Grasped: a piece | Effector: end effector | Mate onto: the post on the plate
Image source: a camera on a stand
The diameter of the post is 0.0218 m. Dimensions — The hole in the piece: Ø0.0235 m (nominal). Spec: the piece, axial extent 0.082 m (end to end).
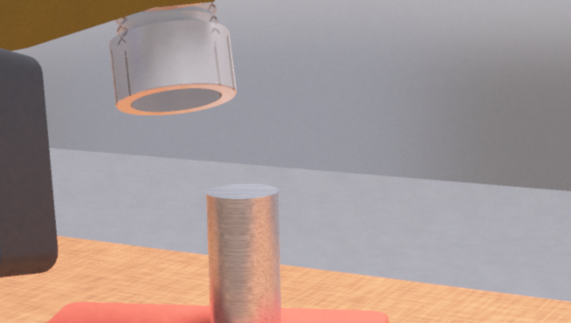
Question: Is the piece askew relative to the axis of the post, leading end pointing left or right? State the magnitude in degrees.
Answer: Right, 5°
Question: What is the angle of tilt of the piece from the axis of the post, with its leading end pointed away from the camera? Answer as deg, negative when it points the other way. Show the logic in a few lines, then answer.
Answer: If it were straight, the piece would be seen about 82° from end-on
It's seen about 103° from end-on
Its rear end leans 103 - 82 = 21° away from the camera, so its leading end points toward the camera
So: -21
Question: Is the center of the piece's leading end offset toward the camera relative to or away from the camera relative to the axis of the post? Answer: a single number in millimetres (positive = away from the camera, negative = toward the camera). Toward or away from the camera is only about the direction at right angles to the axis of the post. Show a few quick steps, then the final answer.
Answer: Leading end at [176, 100], post at [242, 191]
Gap along the axis ≈ 35.1 mm
Pushed straight on, it lands at [181, 234]
Its miss has a component of 41.1 px toward the camera
Scale that way ≈ 0.81 px/mm
Offset = 41.1 / 0.81 = 50.7 mm
So: -50.7
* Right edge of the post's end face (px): [278, 189]
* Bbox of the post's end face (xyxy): [206, 183, 278, 198]
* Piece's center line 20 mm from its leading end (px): [167, 25]
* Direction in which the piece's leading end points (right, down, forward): [0.12, 0.97, -0.19]
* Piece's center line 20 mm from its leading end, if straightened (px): [173, 21]
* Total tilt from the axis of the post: 22°
